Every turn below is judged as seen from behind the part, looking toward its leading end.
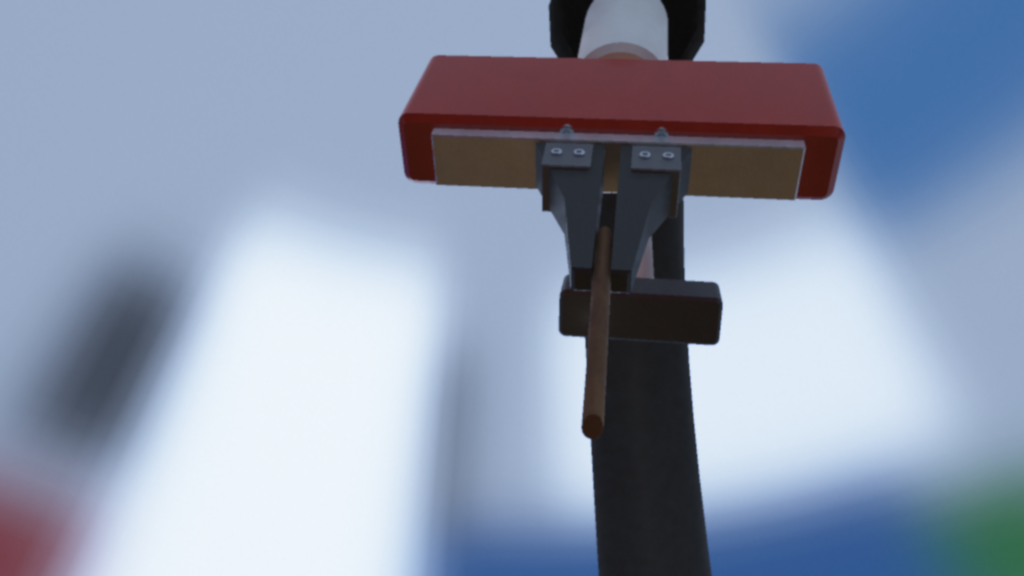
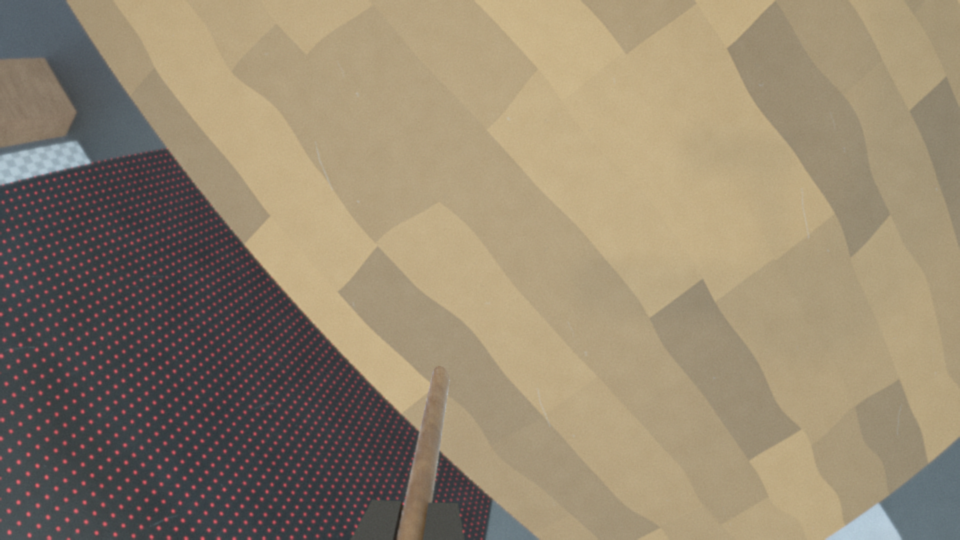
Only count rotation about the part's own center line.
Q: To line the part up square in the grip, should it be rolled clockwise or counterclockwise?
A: clockwise
